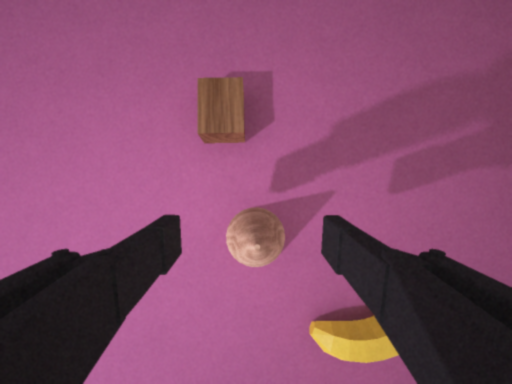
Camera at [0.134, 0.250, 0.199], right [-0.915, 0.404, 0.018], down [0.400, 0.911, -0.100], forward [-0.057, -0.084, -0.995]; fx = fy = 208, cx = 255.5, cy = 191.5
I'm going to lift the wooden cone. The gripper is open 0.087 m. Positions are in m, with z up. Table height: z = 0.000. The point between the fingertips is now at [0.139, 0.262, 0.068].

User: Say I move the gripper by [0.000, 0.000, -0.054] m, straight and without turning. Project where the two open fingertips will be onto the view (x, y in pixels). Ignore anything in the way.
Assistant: [202, 228] and [301, 228]

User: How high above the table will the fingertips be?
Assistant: 0.013 m

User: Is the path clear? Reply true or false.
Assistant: true

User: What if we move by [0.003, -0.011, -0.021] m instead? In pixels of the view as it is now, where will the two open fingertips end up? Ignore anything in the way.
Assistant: [181, 219] and [302, 219]

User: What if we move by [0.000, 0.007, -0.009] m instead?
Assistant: [190, 243] and [322, 243]

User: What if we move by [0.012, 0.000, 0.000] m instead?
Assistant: [162, 243] and [303, 243]

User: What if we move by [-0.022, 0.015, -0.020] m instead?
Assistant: [227, 238] and [349, 238]

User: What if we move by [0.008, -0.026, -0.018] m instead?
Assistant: [165, 203] and [287, 203]

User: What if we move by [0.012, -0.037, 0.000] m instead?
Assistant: [141, 187] and [279, 188]

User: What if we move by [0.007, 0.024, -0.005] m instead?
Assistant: [187, 274] and [325, 273]

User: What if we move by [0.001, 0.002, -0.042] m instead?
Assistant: [198, 231] and [304, 231]
